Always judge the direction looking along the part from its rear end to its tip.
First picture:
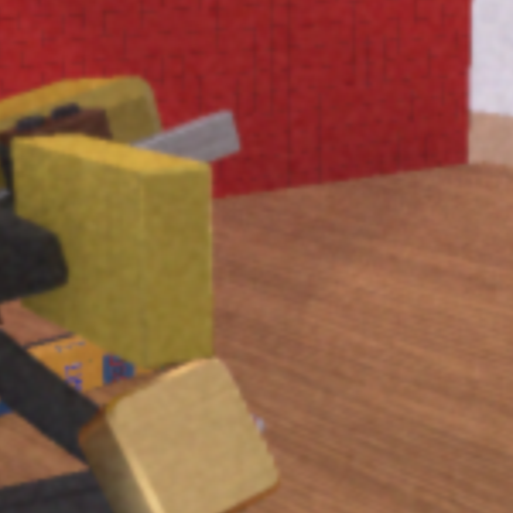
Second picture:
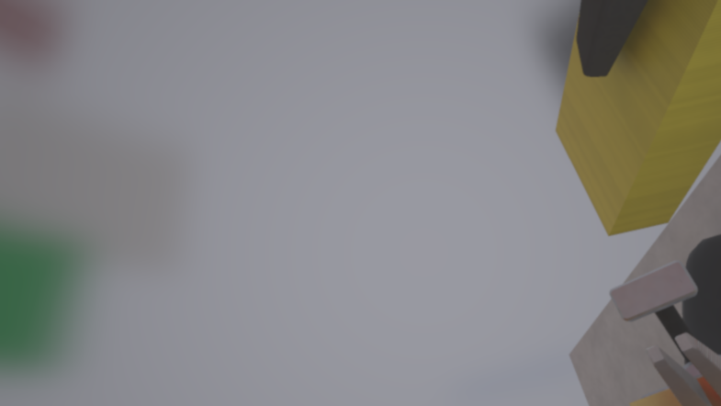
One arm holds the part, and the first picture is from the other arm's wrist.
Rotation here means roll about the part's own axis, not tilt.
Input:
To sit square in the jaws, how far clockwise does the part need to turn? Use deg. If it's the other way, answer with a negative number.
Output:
12

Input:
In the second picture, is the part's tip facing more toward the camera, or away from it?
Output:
away
